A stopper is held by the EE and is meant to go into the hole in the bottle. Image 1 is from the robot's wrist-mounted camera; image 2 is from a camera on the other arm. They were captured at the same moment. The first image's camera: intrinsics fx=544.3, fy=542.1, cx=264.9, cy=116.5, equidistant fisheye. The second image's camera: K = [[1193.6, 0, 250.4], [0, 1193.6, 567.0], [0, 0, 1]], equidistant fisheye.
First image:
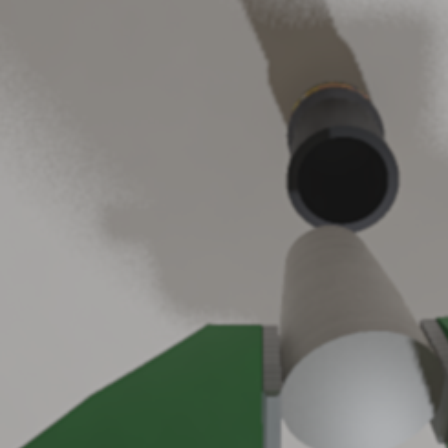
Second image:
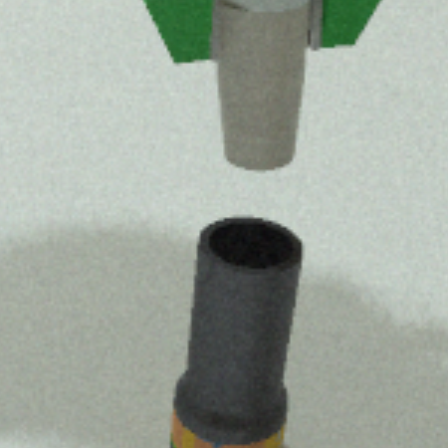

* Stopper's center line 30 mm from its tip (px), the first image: (355, 368)

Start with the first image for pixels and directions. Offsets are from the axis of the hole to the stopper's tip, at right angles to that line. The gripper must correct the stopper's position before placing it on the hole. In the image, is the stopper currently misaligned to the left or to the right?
To the left

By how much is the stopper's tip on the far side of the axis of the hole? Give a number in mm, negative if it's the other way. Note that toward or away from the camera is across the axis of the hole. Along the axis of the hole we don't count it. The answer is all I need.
10

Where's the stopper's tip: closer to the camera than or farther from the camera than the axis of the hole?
Farther
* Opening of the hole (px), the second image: (251, 244)
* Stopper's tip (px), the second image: (259, 153)
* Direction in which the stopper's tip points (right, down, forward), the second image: [-0.01, 0.64, 0.77]
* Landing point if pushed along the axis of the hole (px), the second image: (251, 217)
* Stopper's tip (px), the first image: (327, 265)
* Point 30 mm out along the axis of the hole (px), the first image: (352, 242)
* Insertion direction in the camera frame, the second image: [-0.11, 0.66, 0.74]

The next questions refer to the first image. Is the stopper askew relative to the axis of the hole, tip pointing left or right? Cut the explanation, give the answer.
Left

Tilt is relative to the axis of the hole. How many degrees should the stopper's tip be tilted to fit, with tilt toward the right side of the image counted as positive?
5.8°
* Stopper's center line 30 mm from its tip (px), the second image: (261, 22)
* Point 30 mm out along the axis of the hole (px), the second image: (267, 116)
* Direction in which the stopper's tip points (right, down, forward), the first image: [-0.01, -0.16, 0.99]
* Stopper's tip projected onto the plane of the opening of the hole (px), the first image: (326, 230)
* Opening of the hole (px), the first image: (343, 181)
